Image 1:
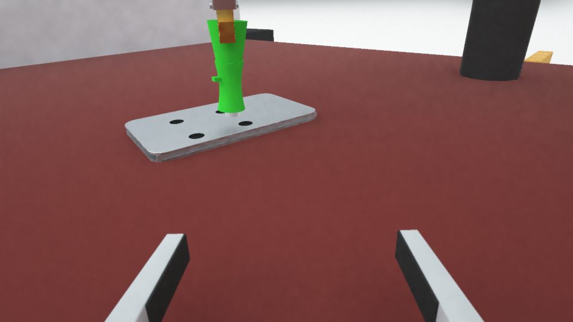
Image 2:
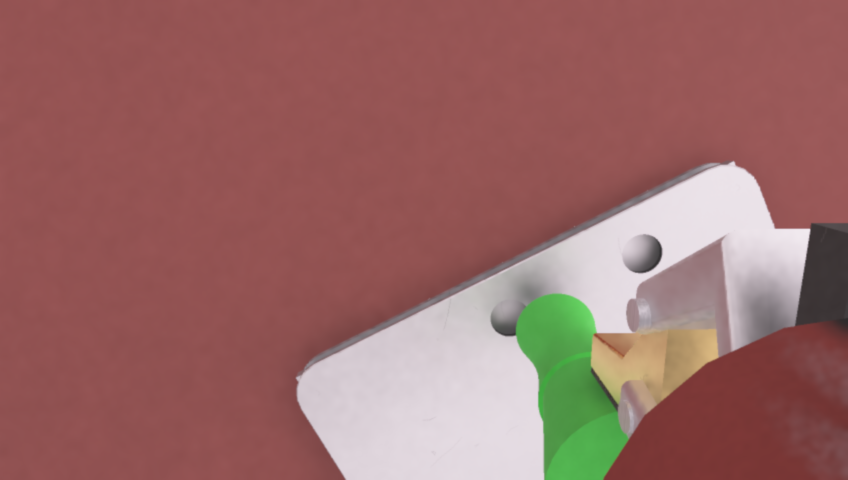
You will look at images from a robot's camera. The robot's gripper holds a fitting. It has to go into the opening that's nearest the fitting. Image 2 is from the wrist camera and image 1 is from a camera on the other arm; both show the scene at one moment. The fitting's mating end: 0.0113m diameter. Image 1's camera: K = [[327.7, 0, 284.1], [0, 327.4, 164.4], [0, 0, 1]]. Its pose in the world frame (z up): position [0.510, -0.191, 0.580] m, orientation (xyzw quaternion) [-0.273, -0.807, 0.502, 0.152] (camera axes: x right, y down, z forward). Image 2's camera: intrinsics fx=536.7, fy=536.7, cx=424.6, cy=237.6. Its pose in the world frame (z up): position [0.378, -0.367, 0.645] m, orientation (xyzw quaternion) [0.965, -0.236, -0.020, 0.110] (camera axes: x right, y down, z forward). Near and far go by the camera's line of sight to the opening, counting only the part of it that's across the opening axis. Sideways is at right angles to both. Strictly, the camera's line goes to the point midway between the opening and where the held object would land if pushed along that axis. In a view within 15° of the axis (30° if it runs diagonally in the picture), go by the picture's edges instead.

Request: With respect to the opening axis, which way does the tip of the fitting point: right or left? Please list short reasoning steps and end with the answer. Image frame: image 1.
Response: Tip at (231, 115)
50 mm back along its center line: (229, 55)
If it were straight, that would be at (225, 55)
The difference has a component of 3.4 px right
At about 1.26 px/mm, that's 3.4 / 1.26 = 2.7 mm
Its rear end leans asin(2.7 / 50) = 3° that way, so its tip points left
So: Left
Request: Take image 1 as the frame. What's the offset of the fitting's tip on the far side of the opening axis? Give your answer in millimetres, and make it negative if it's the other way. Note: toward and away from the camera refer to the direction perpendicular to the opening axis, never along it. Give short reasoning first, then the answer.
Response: Image 1: tip at (231, 115), opening at (245, 123)
Image 2: tip at (551, 323), opening at (510, 318)
Let g be the gap along the axis, d the offset away from image 1's camera, and s the offset to the right in image 1
s ≈ -11.3 mm
In image 1 it looks 7.7 mm out along the axis: 0.94 g + 0.33 d + 0.01 s = 7.7
In image 2 it looks 6.5 mm out along the axis: 0.4 g + 0.83 d - 0.39 s = 6.5
Solving: g = 8.9 mm, d = -1.8 mm
So: -1.8
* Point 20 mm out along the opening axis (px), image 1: (243, 101)
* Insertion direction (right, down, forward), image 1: [0.03, 0.89, 0.45]
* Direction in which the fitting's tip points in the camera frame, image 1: [-0.03, 0.90, 0.44]
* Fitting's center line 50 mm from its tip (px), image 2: (595, 410)
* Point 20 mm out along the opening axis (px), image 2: (521, 343)
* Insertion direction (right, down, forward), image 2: [-0.01, -0.22, 0.98]
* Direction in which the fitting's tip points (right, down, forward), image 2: [0.04, -0.22, 0.97]
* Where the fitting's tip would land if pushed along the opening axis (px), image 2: (545, 313)
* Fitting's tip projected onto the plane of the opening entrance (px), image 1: (232, 125)
